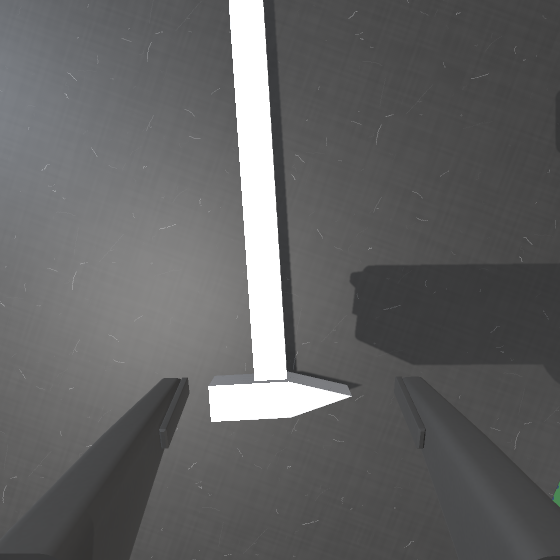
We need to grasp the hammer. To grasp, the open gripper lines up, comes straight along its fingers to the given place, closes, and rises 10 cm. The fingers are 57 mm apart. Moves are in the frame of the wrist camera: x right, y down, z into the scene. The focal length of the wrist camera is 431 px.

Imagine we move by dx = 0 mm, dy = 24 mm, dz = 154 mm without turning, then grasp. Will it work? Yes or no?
Yes
